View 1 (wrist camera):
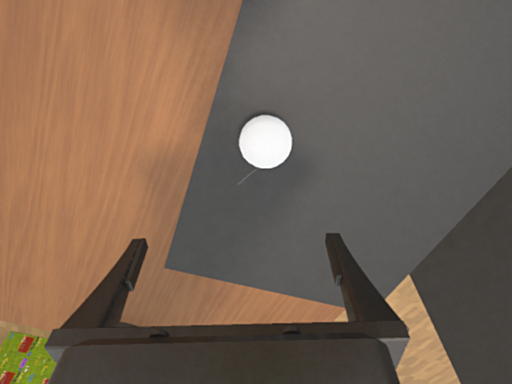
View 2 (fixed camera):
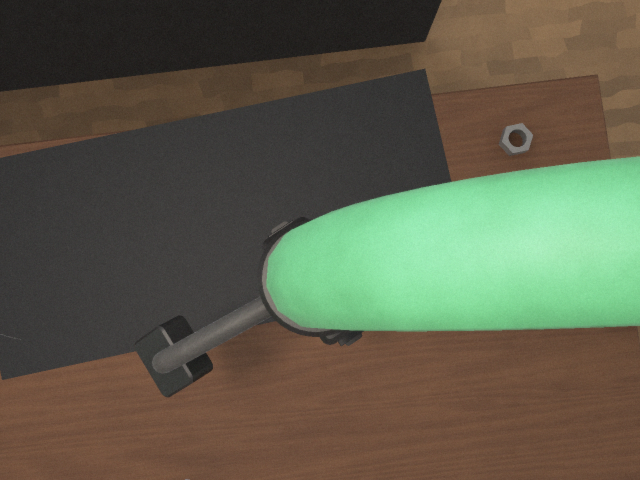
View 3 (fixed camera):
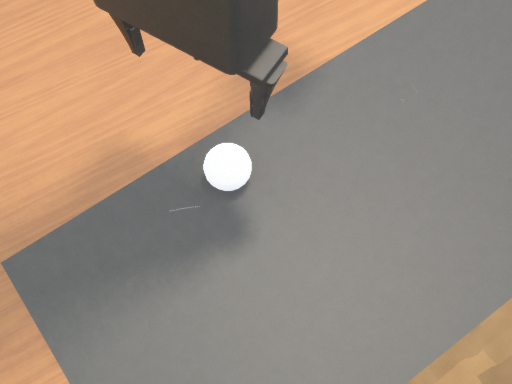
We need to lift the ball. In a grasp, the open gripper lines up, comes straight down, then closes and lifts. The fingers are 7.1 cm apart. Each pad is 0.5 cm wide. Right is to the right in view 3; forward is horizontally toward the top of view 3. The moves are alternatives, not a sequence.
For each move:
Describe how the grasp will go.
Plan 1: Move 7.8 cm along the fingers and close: It's held firmly, and lifts cleanly.
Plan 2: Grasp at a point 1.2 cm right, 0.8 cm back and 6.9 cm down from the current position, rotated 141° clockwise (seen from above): It slips out of the fingers as they lift.
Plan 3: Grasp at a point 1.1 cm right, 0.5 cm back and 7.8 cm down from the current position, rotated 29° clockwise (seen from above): It's held firmly, and lifts cleanly.
